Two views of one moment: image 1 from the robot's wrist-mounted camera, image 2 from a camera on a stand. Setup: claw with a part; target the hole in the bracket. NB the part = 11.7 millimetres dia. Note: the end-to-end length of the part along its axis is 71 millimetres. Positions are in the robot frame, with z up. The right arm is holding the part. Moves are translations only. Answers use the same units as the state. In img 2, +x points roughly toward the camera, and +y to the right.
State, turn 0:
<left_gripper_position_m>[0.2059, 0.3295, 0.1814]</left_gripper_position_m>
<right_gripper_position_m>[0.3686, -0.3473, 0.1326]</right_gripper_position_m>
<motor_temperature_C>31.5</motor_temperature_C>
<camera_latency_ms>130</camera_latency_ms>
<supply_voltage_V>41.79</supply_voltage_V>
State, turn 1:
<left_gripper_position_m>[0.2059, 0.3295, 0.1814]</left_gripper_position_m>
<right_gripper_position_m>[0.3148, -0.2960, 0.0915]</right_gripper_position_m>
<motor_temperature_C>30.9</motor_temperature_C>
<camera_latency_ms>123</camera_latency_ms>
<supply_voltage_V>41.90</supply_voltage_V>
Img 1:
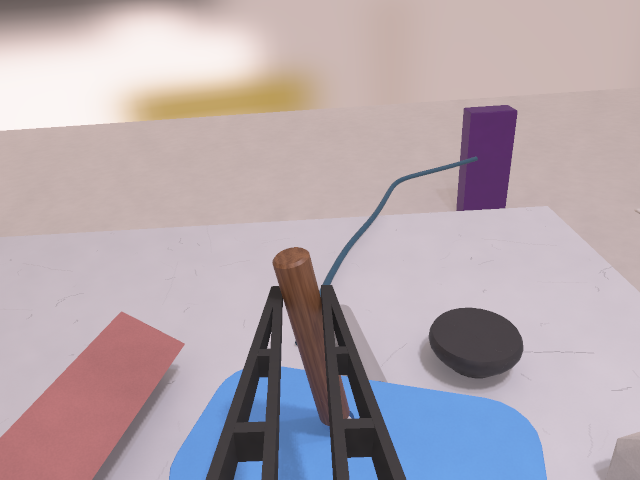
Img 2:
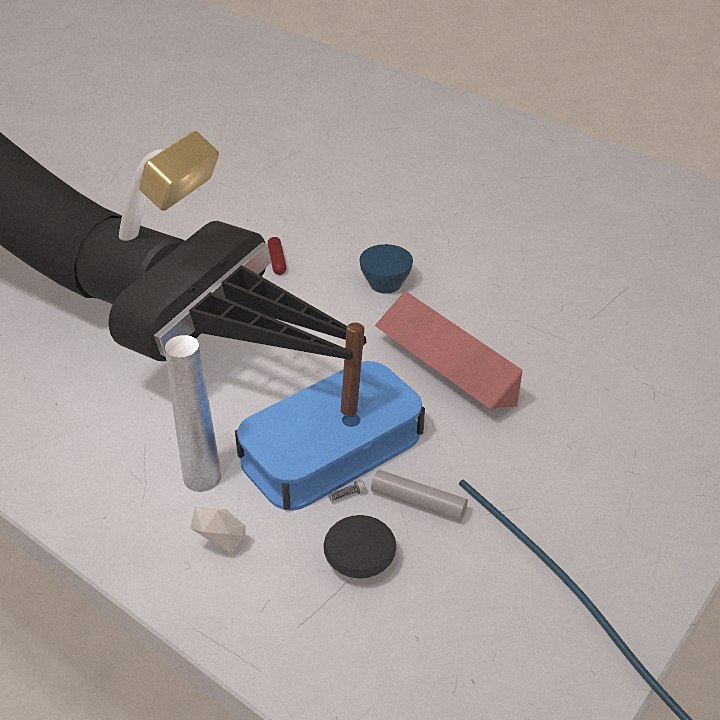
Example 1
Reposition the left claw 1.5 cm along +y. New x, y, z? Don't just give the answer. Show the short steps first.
Now at [0.2059, 0.3295, 0.1814]
Move by [0.0000, 0.0150, 0.0000]
x: 0.2059 + 0.0000 = 0.2059
y: 0.3295 + 0.0150 = 0.3445
z: 0.1814 + 0.0000 = 0.1814
So: [0.2059, 0.3445, 0.1814]
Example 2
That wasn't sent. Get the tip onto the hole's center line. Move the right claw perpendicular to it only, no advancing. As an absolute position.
[0.3172, -0.2942, 0.0915]
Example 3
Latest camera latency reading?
123 ms
